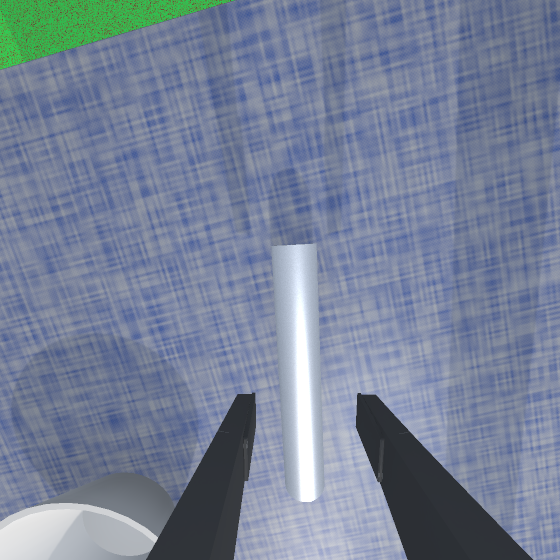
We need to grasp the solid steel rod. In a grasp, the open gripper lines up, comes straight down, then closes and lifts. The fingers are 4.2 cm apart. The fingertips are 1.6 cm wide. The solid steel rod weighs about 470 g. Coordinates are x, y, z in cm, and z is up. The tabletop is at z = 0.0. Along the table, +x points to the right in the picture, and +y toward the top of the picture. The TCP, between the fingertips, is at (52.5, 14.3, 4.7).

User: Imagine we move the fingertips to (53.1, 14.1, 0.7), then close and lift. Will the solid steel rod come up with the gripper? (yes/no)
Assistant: yes
